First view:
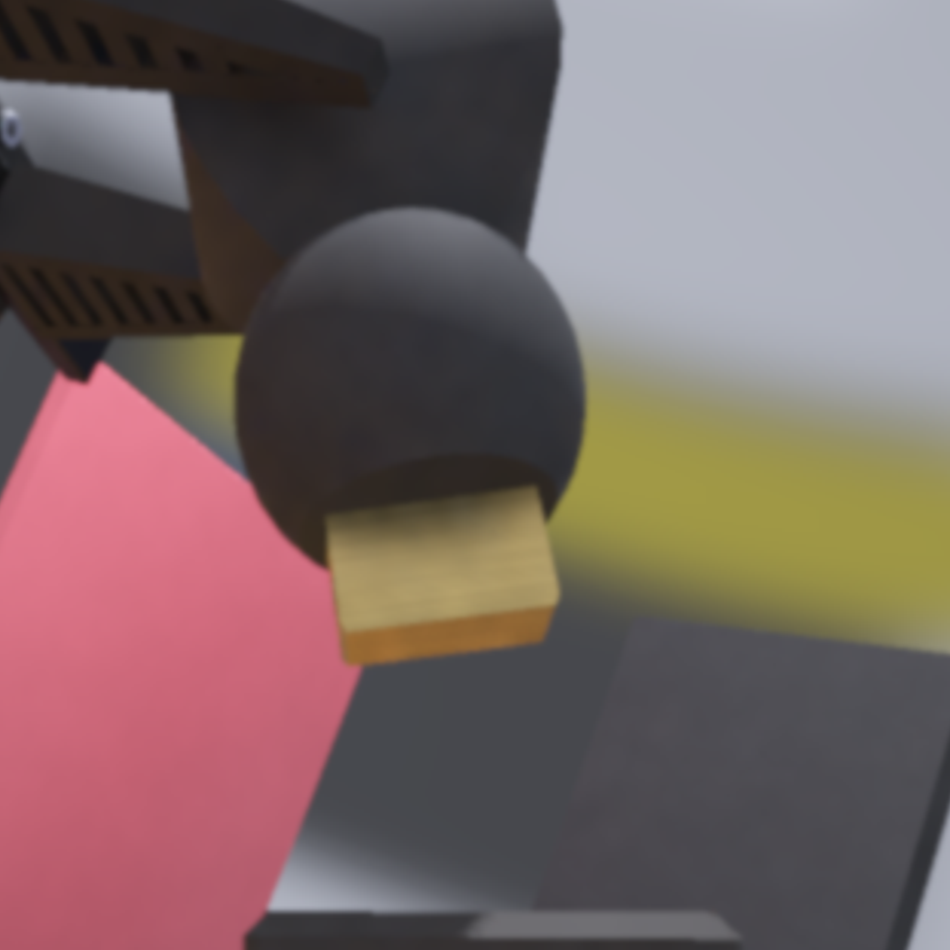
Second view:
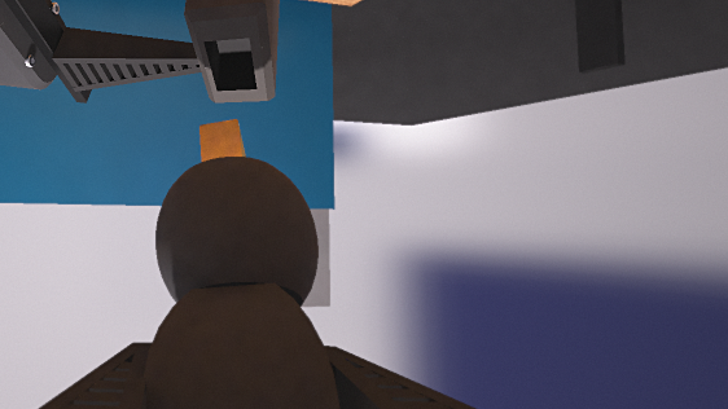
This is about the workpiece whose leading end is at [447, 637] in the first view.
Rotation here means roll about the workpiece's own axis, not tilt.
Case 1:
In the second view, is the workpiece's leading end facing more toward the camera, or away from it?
away
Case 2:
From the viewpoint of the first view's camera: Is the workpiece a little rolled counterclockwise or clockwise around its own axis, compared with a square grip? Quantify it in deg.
13° clockwise
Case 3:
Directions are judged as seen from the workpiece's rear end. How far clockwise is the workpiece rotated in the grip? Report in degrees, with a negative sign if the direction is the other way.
-13
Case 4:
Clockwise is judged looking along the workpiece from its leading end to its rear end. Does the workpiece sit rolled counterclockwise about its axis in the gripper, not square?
no
